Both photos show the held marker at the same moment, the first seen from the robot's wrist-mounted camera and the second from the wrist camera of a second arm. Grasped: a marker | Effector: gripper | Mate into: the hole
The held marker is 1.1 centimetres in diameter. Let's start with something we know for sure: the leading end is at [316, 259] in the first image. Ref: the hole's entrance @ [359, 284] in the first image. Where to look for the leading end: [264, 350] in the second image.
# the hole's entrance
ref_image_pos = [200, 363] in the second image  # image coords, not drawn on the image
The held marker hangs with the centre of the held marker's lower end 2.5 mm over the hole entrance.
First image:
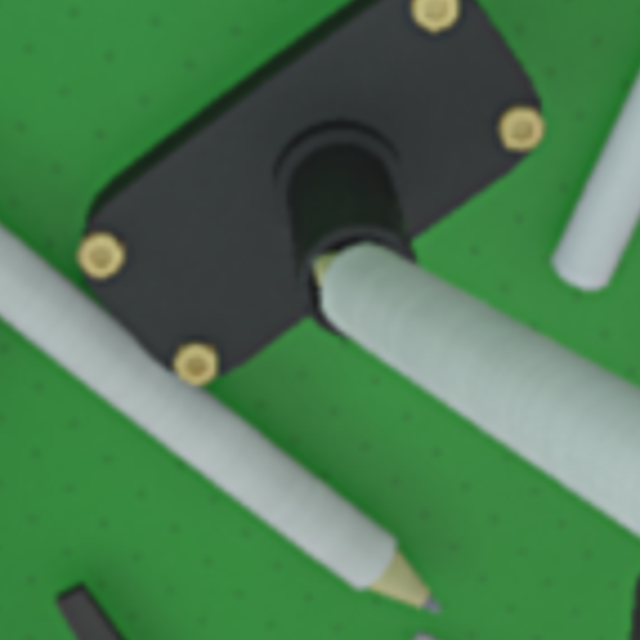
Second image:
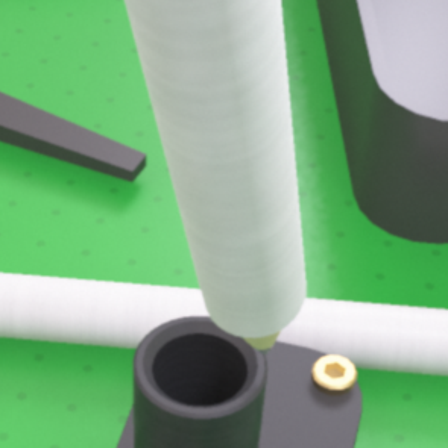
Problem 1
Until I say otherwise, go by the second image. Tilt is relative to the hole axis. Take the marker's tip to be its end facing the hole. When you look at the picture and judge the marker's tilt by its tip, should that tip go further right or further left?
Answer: The tip should go further left.
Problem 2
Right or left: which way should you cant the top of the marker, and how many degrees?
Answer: Right, 7 degrees
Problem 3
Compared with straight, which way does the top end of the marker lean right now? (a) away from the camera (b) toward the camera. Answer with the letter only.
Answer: b
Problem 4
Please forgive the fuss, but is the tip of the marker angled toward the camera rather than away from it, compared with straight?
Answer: No
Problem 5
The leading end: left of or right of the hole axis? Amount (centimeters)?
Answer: right, 0.75 cm
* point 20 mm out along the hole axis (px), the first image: [374, 349]
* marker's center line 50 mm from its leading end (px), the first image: [490, 368]
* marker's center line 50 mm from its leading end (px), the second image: [222, 110]
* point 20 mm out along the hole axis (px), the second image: [206, 244]
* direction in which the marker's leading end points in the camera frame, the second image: [0.18, 0.39, 0.90]
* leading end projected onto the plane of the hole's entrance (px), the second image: [263, 363]
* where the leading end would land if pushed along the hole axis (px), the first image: [314, 252]
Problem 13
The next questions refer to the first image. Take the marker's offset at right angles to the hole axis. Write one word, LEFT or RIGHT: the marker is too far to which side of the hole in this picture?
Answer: LEFT
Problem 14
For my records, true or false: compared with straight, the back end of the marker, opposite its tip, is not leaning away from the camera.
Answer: True
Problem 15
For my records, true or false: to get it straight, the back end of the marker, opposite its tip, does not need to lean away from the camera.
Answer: False
